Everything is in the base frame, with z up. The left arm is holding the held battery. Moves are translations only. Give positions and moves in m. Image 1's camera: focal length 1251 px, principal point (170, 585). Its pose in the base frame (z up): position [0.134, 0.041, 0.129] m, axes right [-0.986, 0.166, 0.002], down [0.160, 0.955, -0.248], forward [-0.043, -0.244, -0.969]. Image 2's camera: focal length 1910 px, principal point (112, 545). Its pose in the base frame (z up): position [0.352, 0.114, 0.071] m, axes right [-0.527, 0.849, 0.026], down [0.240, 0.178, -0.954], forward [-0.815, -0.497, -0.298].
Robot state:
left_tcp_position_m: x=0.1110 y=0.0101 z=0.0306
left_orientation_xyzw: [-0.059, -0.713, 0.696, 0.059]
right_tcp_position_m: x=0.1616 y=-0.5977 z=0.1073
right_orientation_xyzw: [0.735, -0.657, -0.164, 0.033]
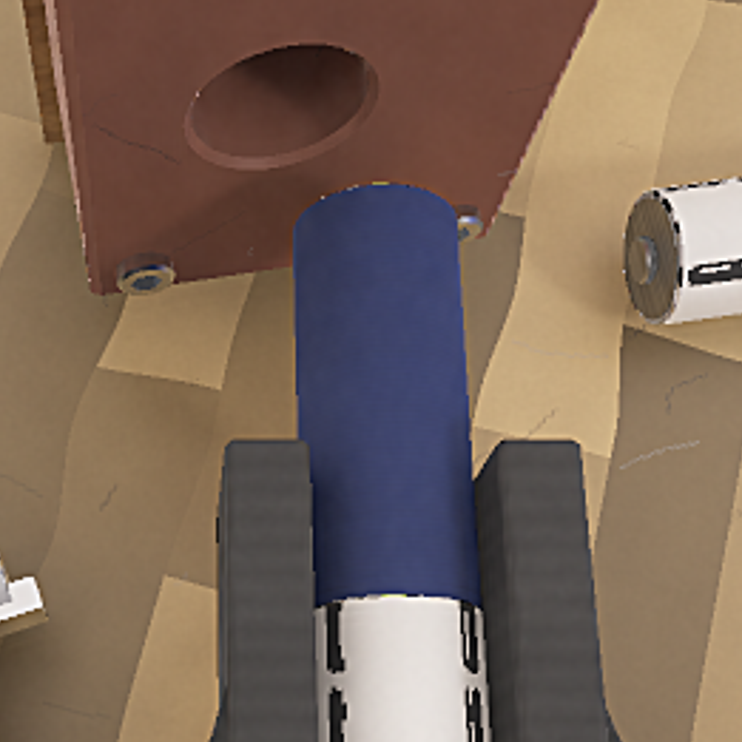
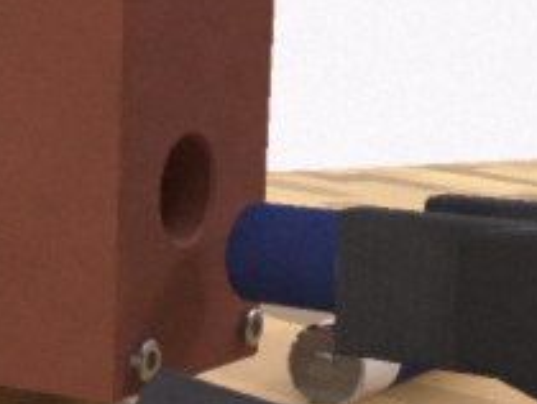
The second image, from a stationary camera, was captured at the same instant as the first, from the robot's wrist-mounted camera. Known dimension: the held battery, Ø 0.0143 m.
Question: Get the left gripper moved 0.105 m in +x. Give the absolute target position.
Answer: x=0.2160 y=0.0101 z=0.0306
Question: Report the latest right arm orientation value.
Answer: [0.735, -0.657, -0.164, 0.033]
